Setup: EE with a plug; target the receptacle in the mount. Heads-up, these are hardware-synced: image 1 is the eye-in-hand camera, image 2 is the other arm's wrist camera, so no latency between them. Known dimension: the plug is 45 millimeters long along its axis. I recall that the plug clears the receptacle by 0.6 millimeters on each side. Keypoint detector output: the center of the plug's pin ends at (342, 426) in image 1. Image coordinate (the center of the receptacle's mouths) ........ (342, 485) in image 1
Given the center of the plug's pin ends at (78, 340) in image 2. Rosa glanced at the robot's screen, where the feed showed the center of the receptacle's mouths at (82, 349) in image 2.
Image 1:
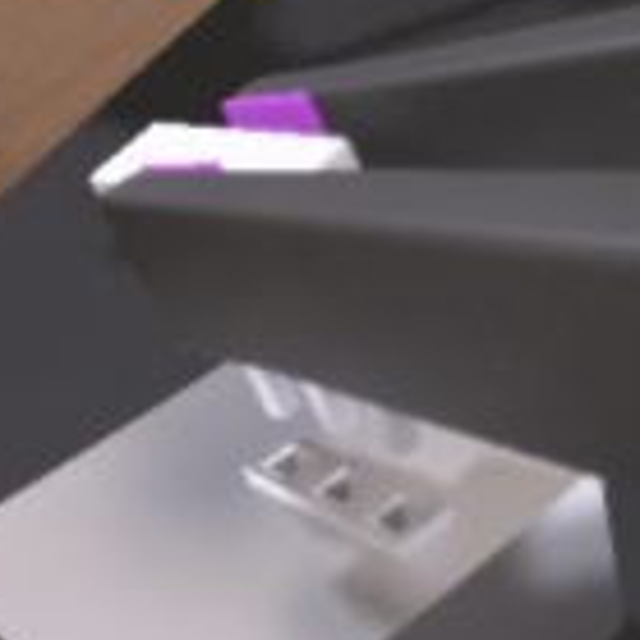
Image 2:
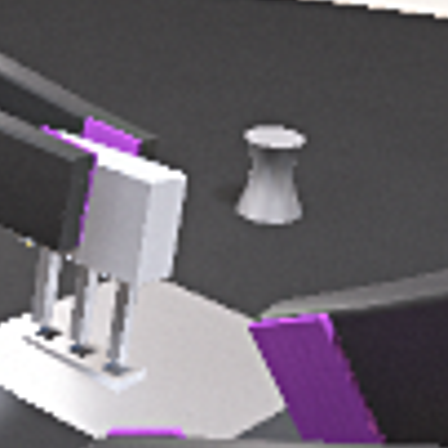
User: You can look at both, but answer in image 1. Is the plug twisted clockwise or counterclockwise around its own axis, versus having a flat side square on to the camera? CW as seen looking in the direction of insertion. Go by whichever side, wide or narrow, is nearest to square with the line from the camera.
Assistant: Counterclockwise
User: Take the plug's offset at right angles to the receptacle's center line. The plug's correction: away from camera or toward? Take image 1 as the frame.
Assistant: Toward the camera.
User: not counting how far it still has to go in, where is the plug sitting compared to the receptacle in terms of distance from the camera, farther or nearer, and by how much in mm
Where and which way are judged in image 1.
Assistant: farther, 6 mm
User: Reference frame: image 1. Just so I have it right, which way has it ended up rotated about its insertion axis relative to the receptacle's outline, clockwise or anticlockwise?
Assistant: Anticlockwise
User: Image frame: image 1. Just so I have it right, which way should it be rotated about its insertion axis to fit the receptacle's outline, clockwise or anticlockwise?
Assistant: Clockwise
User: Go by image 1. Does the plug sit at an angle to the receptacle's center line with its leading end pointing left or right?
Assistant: Right
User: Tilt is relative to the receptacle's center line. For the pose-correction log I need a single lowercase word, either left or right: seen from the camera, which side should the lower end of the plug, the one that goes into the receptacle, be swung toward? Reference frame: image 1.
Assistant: left
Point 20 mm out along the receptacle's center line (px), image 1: (306, 365)
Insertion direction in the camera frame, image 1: [0.32, 0.88, 0.34]
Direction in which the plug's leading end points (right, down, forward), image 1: [0.45, 0.80, 0.39]
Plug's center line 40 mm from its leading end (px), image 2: (101, 178)
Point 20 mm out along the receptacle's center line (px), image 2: (83, 275)
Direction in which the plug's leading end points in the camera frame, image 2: [-0.13, 0.88, 0.45]
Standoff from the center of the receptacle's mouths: 6 mm
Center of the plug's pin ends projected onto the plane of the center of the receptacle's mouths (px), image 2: (77, 361)
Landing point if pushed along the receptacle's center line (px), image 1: (352, 459)
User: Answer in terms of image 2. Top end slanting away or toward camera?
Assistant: away
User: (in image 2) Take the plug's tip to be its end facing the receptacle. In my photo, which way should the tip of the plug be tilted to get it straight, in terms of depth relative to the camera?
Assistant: Away from the camera
